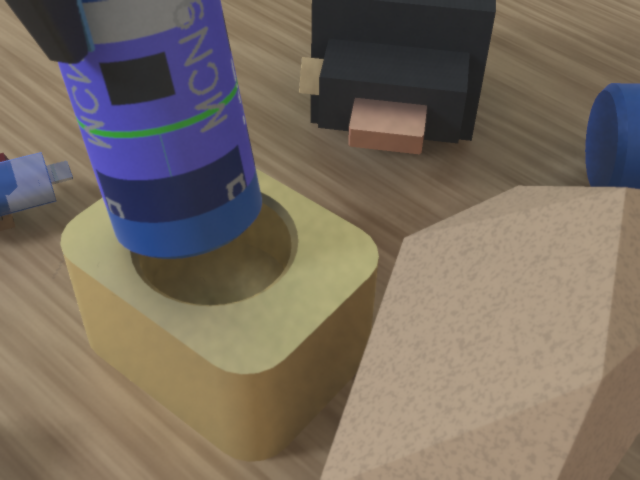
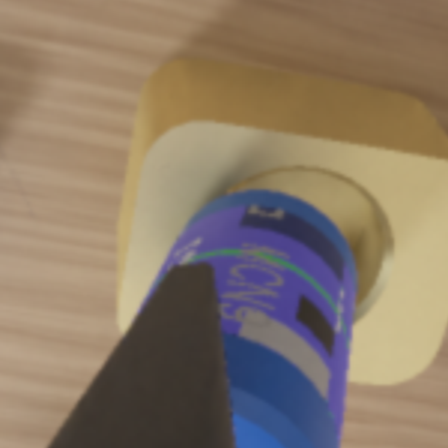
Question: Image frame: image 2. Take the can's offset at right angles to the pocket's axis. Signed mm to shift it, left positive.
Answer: -5.8 mm
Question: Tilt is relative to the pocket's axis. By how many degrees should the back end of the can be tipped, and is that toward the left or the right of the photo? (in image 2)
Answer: 11.7°, toward the right.
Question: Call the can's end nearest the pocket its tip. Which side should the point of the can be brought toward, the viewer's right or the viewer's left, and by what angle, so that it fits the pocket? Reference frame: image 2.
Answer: The viewer's left, 11.7°
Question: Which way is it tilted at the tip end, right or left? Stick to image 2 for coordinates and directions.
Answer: right
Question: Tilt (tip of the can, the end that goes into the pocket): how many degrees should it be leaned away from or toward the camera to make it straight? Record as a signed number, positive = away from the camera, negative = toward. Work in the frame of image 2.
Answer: -10.1°
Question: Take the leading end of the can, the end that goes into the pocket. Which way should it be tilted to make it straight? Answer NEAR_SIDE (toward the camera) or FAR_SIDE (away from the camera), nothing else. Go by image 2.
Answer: NEAR_SIDE
